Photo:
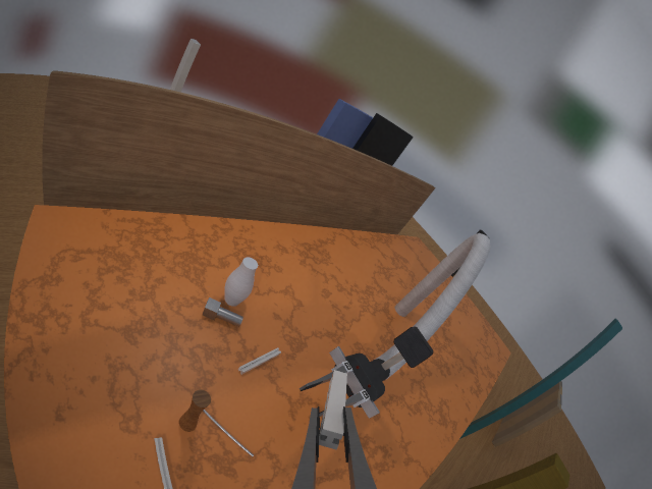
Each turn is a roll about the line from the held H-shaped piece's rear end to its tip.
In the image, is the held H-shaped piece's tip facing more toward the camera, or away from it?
away
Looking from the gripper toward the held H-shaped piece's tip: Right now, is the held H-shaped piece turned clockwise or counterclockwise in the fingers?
clockwise
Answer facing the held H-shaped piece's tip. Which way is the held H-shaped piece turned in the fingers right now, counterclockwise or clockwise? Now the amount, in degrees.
counterclockwise, 18°
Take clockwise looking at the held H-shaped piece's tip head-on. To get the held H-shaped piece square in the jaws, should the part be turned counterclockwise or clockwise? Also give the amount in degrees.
clockwise, 18°
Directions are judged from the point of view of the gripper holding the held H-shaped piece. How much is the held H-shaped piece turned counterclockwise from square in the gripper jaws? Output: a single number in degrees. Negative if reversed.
-18
